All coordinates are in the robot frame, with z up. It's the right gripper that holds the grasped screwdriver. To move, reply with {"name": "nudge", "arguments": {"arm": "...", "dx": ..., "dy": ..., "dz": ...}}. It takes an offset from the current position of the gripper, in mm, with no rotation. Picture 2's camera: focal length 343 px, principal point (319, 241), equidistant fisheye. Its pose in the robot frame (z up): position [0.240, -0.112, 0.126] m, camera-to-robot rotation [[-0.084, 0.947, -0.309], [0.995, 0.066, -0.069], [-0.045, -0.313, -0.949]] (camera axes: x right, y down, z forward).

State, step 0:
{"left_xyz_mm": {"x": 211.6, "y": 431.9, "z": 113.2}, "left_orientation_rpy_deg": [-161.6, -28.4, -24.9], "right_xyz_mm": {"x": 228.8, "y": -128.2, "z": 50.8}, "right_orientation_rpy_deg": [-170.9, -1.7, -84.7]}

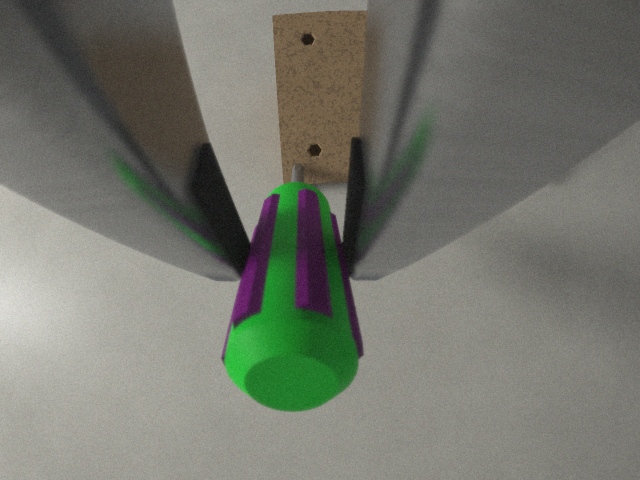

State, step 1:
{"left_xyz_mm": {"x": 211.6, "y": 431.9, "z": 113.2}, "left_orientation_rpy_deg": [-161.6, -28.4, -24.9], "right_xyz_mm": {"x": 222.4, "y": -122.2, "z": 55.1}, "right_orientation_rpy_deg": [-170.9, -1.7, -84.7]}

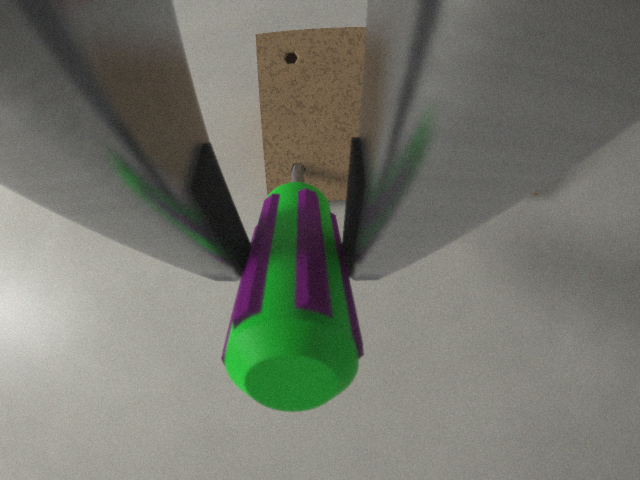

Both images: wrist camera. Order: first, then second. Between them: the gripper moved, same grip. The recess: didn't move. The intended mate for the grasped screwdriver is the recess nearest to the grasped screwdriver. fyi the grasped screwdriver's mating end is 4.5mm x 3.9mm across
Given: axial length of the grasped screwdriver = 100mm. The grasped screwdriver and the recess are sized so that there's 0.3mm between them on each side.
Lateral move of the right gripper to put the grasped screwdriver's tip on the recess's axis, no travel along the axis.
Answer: {"name": "nudge", "arguments": {"arm": "right", "dx": 0.5, "dy": 0.0, "dz": -0.4}}

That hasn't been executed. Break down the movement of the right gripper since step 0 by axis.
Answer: {"x": -6.4, "y": 6.0, "z": 4.3}

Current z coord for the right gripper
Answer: 55.1

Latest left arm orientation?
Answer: [-161.6, -28.4, -24.9]
